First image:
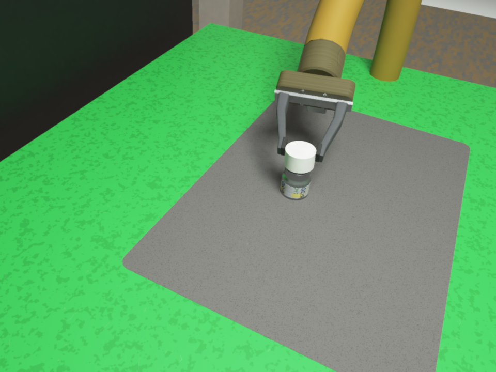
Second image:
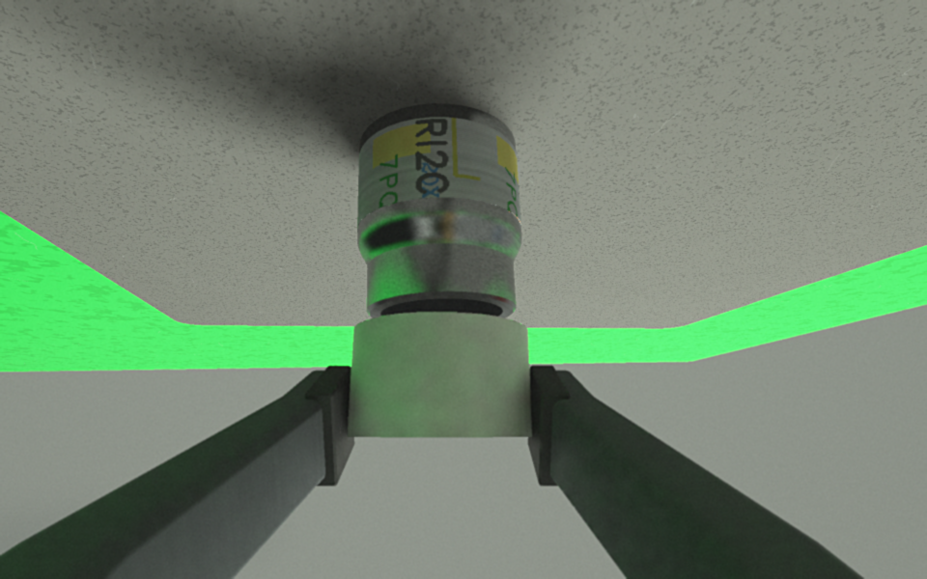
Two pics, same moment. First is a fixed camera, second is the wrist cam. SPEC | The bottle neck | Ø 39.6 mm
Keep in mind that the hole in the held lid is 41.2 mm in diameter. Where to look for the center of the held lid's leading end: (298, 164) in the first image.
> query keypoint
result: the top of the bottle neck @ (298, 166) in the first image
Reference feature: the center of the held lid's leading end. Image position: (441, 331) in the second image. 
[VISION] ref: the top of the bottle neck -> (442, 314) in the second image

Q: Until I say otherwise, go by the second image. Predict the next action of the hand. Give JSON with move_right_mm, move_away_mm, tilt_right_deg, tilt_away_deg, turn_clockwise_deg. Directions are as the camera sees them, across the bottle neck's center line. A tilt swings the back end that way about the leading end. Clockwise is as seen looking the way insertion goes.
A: {"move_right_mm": 0.3, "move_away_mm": 0.0, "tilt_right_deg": 2, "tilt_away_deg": 0, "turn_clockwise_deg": 0}
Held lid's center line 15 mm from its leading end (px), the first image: (299, 156)
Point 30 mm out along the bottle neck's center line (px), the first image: (301, 150)
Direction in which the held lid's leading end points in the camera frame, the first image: [-0.04, 0.76, 0.64]
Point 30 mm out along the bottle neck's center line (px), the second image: (444, 430)
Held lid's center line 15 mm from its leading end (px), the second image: (440, 389)
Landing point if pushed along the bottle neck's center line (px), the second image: (441, 314)
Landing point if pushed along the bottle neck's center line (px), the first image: (298, 166)
